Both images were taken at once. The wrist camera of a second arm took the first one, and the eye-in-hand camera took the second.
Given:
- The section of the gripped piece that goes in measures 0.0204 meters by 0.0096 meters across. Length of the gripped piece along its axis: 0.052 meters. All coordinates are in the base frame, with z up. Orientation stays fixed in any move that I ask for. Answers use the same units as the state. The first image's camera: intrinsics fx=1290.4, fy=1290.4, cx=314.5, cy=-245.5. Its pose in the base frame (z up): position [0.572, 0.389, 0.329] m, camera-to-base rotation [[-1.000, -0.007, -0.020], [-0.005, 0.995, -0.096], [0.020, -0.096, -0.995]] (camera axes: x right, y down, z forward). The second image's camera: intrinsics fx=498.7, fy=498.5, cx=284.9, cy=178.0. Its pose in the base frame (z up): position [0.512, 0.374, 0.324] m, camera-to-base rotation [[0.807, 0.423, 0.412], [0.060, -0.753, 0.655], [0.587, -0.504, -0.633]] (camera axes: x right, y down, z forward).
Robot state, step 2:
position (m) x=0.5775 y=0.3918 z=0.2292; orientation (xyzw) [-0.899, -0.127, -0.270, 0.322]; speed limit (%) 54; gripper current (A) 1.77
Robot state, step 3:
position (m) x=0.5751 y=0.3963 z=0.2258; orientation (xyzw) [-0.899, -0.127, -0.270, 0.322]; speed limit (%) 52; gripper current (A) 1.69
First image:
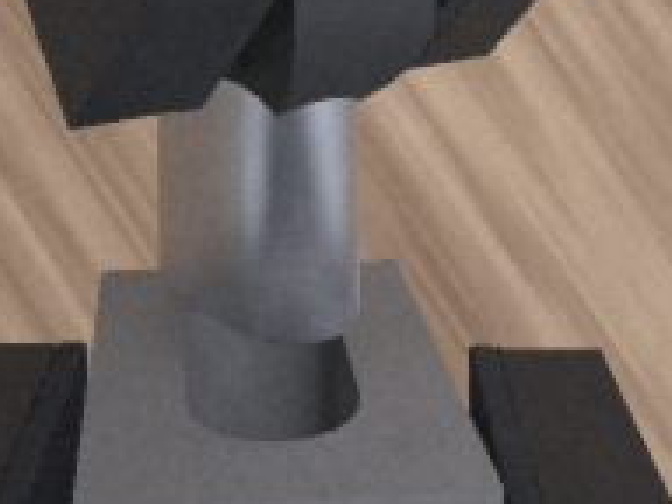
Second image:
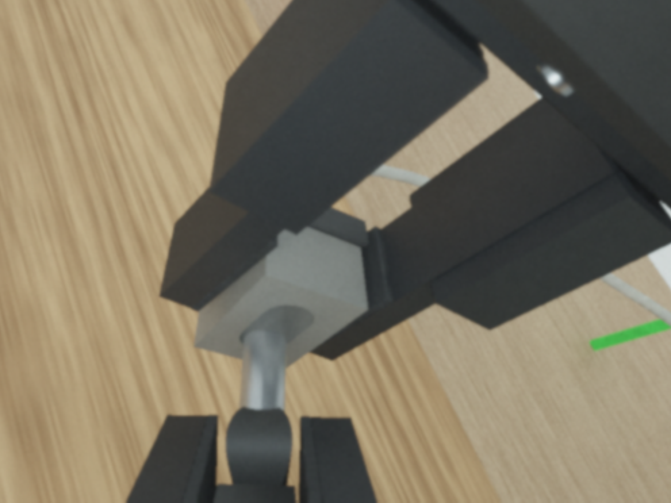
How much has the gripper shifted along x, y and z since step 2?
x=-0.0024 y=0.0045 z=-0.0034

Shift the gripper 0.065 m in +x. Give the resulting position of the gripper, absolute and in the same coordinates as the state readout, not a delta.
x=0.6401 y=0.3963 z=0.2258

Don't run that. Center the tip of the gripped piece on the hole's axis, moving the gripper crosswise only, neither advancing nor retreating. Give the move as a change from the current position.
x=-0.0011 y=0.0005 z=0.0056
